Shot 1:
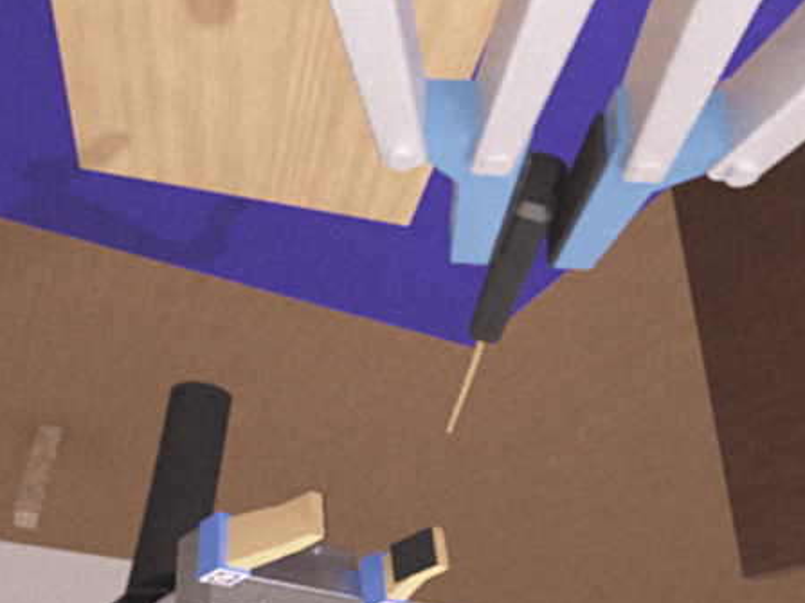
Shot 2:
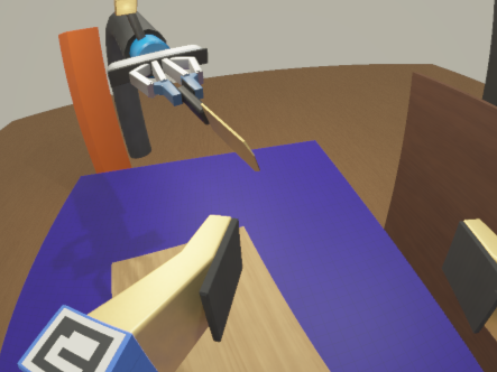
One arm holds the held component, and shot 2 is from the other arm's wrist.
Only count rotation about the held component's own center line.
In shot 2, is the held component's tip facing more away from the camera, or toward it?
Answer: toward

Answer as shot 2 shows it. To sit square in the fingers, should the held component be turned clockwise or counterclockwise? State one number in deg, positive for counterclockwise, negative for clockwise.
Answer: -16.8

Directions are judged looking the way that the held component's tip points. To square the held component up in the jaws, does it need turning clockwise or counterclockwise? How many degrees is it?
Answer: counterclockwise, 16.8°

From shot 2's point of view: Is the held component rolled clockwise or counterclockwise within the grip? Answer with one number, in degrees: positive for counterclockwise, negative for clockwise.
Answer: +16.8
